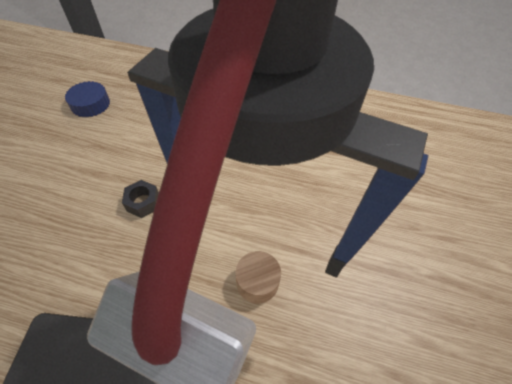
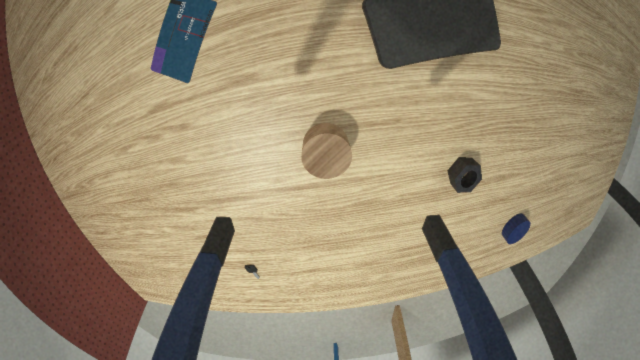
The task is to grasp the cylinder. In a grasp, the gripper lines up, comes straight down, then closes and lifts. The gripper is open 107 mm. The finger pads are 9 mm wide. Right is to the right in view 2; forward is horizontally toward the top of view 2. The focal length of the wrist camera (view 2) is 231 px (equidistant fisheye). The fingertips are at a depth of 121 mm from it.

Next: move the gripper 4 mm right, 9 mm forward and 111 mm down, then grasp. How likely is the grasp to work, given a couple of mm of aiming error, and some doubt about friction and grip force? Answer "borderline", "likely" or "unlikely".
borderline
